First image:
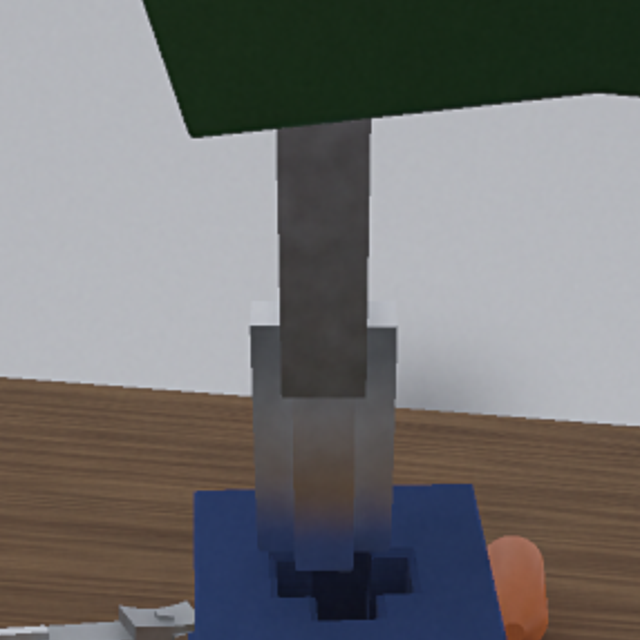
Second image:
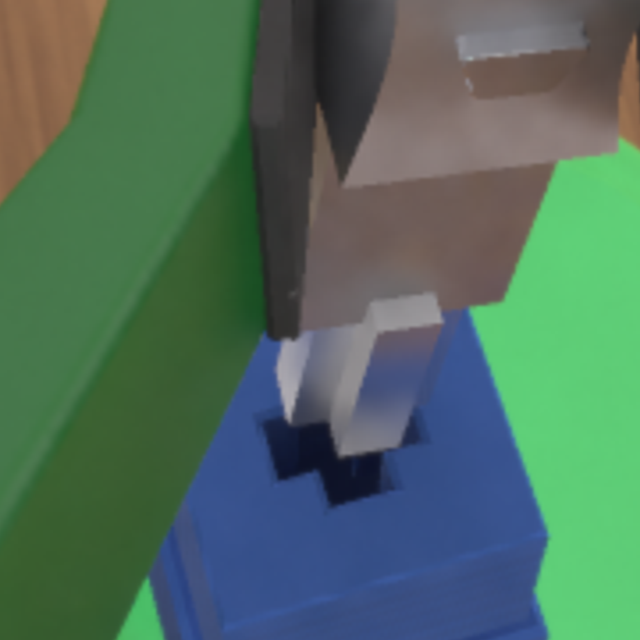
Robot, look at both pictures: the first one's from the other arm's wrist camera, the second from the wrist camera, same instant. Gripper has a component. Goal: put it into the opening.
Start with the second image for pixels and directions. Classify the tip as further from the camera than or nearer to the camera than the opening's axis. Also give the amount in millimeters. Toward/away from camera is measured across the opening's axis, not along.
2 mm further
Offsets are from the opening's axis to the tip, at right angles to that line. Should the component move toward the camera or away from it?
toward
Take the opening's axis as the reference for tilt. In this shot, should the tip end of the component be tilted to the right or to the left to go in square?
It should be tilted to the right.
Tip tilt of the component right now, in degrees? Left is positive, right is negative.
+6°
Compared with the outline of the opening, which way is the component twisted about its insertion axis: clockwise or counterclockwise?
It's twisted clockwise.
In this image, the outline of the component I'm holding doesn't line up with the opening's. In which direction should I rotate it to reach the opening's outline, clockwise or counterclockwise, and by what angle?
Counterclockwise, 4°.
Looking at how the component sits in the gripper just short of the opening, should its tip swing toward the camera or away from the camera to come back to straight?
Its tip should swing 2° away from the camera.
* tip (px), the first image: (324, 538)
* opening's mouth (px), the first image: (344, 572)
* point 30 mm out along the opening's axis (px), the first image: (351, 233)
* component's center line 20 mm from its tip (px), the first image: (323, 305)
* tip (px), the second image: (351, 389)
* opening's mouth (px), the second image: (341, 428)
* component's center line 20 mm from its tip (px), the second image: (393, 254)
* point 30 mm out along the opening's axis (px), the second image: (358, 234)
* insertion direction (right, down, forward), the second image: [-0.12, 0.61, 0.79]
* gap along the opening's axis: 3 mm
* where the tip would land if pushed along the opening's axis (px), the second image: (350, 405)
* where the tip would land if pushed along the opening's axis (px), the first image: (323, 564)
